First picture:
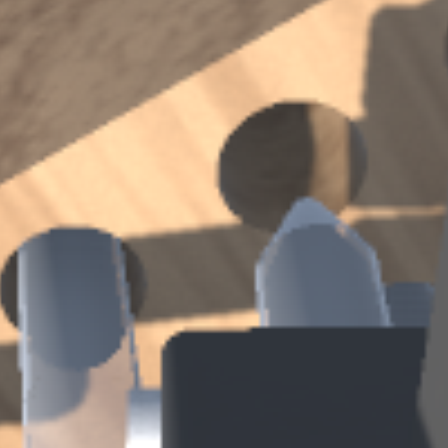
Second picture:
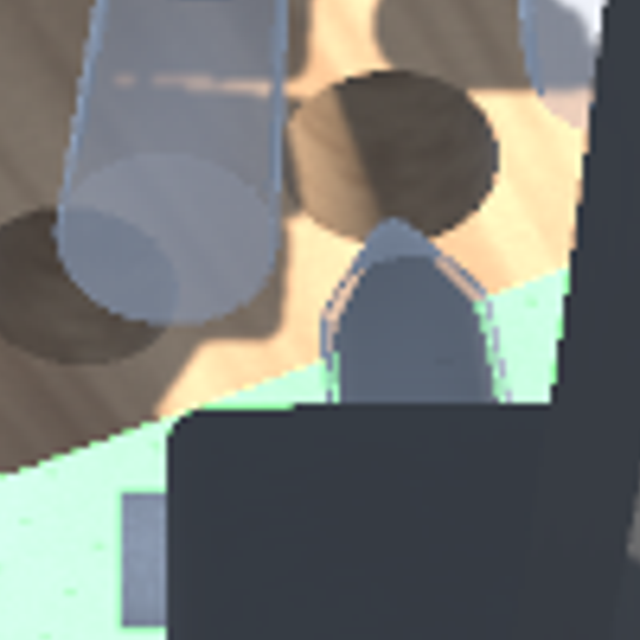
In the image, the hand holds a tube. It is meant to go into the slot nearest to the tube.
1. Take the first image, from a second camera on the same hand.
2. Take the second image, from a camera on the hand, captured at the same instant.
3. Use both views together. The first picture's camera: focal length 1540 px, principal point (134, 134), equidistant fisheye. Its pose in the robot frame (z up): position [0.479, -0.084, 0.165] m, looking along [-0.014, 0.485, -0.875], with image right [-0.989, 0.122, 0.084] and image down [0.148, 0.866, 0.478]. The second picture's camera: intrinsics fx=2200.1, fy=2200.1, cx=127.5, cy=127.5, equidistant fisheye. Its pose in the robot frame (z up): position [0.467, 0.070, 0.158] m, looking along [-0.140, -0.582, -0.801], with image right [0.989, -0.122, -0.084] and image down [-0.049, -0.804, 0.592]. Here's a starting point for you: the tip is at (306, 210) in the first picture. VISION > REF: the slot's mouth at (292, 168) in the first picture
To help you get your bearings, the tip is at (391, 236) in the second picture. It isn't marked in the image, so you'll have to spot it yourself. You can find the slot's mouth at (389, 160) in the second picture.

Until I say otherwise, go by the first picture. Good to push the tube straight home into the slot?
No. Swing the tube's back end 6° right and 2° towards the camera, pivoting on its tip. Then push it straight in.

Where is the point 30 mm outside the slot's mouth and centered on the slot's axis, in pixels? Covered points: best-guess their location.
(362, 372)

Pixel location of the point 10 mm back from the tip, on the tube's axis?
(318, 282)

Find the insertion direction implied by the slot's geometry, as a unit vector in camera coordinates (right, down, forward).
[-0.08, -0.48, 0.87]

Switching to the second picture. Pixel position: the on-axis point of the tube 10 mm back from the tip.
(409, 339)

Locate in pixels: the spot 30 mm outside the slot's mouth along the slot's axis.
(394, 510)

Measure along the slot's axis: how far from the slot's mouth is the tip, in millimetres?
7.3 mm

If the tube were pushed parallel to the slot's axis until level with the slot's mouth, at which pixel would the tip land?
(390, 161)

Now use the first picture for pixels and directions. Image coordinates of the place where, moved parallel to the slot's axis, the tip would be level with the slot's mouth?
(292, 167)

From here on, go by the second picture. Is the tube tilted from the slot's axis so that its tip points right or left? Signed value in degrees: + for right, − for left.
-5
